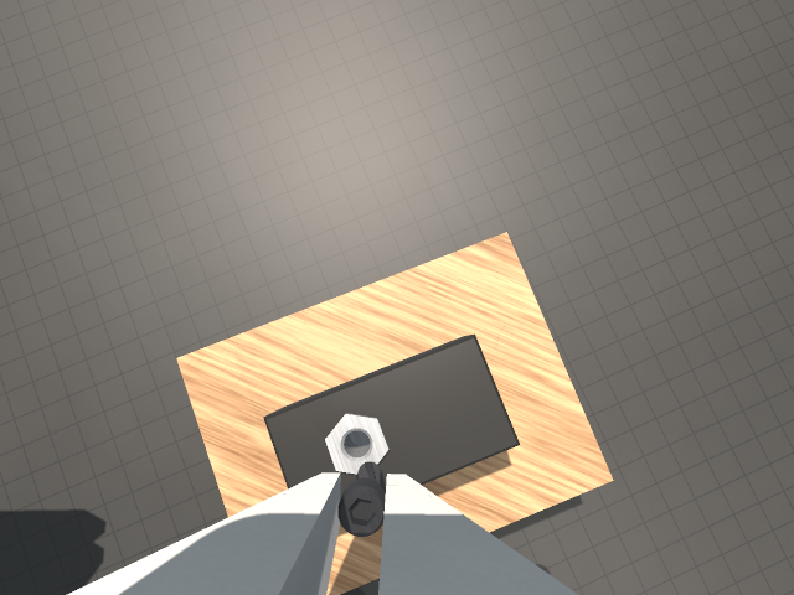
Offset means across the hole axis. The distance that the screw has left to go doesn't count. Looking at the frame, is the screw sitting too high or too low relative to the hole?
Too low
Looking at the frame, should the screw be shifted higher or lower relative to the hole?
Higher
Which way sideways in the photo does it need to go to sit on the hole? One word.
left
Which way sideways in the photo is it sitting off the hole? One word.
right
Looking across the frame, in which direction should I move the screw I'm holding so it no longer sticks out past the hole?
To the left.
